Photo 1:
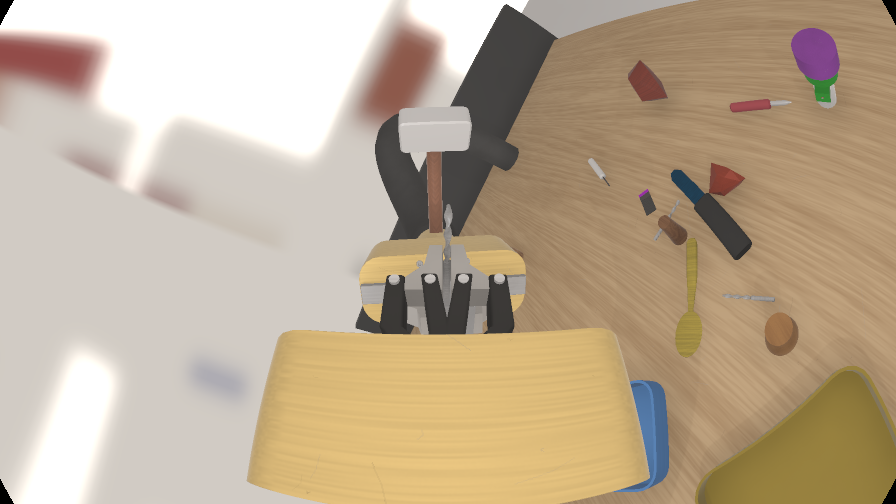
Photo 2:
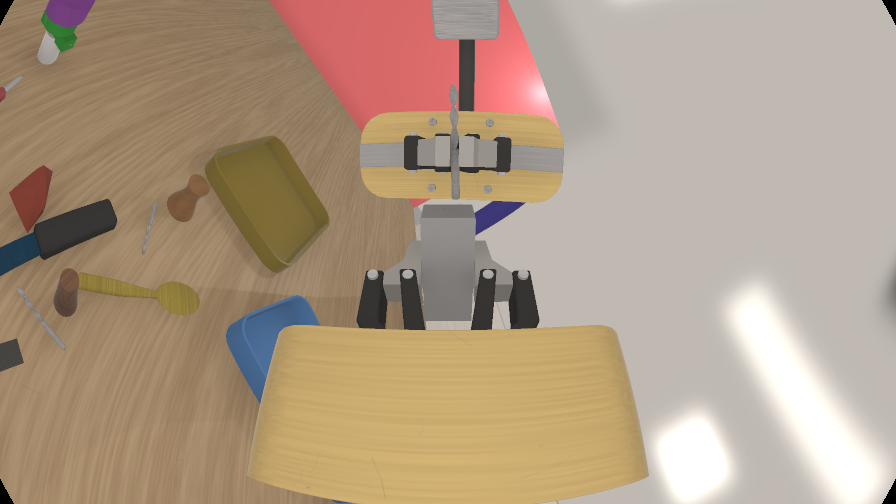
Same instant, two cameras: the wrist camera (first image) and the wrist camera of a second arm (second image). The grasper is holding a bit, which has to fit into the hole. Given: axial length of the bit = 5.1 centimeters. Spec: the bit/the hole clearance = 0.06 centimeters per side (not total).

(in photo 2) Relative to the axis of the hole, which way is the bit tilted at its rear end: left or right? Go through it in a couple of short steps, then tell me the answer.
Leading end at (455, 198)
50 mm back along its center line: (453, 86)
If it were straight, that would be at (456, 87)
The difference has a component of 3.3 px left
At about 2.4 px/mm, that's 3.3 / 2.4 = 1.4 mm
Its rear end leans asin(1.4 / 50) = 2° that way, so its leading end points right
Answer: left

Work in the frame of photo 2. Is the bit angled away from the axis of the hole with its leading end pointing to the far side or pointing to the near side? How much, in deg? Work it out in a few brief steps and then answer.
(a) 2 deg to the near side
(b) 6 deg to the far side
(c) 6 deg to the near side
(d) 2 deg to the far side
If it were straight, the bit would be seen about 73° from end-on
It's seen about 71° from end-on
Its rear end leans 73 - 71 = 2° to the near side, so its leading end points to the far side
Answer: d

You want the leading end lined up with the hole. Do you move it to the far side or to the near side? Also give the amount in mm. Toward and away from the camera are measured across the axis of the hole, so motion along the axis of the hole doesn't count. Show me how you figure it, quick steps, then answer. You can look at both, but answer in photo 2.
Photo 2: leading end at (455, 198), hole at (439, 209)
Photo 1: leading end at (446, 296), hole at (458, 295)
Let g be the gap along the axis, d the offset away from photo 2's camera, and s the offset to the right in photo 2
s ≈ 7.2 mm
In photo 2 it looks 4.8 mm out along the axis: 0.95 g + 0.32 d - 0.01 s = 4.8
In photo 1 it looks -0.8 mm out along the axis: 0.71 g - 0.69 d - 0.1 s = -0.8
Solving: g = 3.8 mm, d = 4.0 mm
Answer: 4.0 mm to the near side
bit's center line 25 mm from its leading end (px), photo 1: (447, 256)
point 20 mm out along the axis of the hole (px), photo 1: (459, 266)
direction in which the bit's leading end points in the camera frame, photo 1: [-0.02, 0.83, 0.55]
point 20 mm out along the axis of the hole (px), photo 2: (439, 165)
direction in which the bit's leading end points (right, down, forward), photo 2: [0.03, 0.87, 0.49]
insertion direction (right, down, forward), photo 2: [0.00, 0.90, 0.44]
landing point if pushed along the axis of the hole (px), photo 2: (455, 206)
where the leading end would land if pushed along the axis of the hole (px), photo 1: (446, 302)
